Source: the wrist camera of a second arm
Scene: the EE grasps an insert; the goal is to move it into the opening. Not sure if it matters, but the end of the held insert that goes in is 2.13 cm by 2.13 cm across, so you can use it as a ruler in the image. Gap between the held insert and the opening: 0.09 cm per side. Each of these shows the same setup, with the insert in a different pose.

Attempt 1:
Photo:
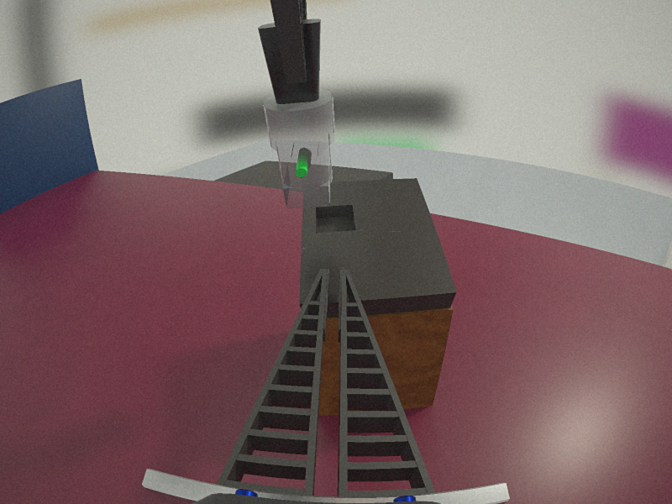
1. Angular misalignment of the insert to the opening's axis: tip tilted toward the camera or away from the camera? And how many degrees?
1.4 degrees toward
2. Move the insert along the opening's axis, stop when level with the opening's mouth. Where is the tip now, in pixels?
(314, 236)

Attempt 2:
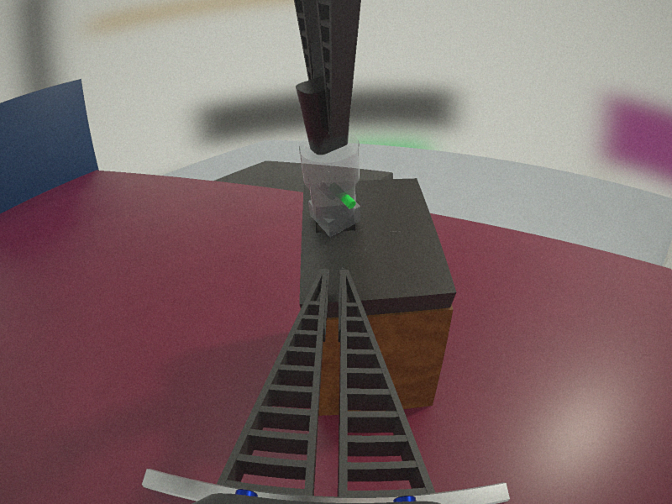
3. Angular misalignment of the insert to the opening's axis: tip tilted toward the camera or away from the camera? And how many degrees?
3.9 degrees away
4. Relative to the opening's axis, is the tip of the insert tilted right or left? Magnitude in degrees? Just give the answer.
0.4 degrees right
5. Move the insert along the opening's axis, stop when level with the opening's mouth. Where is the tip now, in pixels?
(335, 220)

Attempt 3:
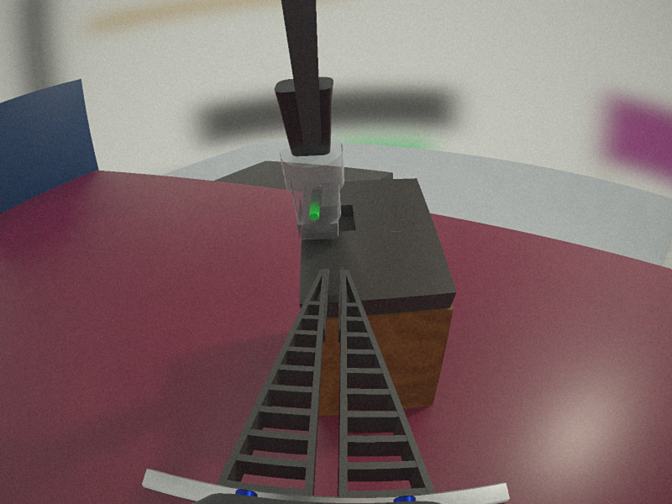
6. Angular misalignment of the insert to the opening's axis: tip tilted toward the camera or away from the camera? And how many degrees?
3.3 degrees away
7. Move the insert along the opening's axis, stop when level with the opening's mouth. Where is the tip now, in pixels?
(320, 230)

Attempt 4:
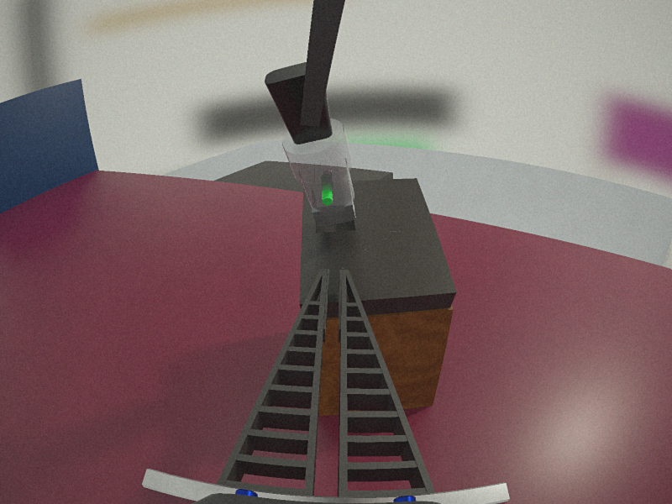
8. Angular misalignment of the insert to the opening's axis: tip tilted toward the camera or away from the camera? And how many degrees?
5.7 degrees away
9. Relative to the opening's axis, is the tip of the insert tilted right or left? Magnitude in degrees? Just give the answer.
9.0 degrees right
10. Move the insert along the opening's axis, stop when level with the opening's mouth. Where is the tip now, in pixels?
(336, 224)

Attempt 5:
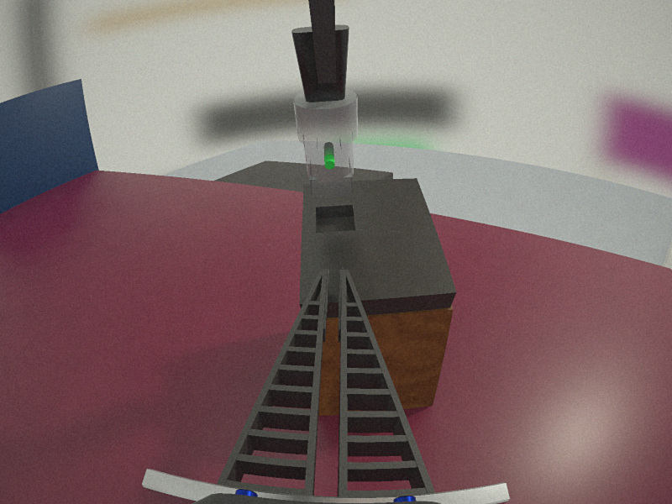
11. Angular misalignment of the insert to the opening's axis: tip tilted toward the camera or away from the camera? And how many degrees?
0.1 degrees toward
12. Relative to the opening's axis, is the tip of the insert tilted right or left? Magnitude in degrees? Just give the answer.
0.0 degrees
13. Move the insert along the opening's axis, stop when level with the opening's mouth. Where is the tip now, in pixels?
(333, 218)

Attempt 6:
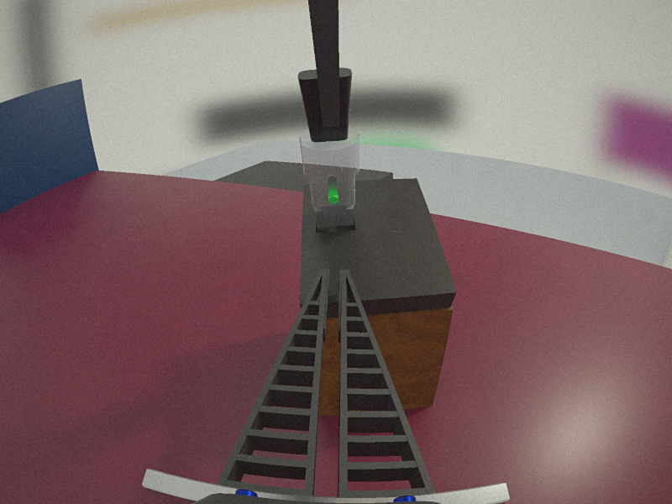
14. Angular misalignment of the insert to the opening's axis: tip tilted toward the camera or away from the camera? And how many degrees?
0.0 degrees
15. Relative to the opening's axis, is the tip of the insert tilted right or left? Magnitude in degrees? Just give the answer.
0.0 degrees
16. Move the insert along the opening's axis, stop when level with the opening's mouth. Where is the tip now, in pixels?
(334, 218)

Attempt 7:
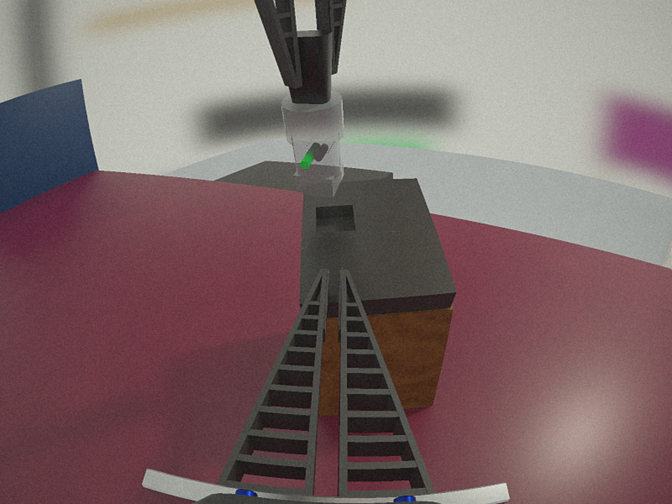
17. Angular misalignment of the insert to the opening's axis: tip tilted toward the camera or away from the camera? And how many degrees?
0.2 degrees away
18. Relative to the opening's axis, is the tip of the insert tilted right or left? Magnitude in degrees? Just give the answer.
0.7 degrees right
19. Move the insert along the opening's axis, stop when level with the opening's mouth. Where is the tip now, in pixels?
(323, 213)
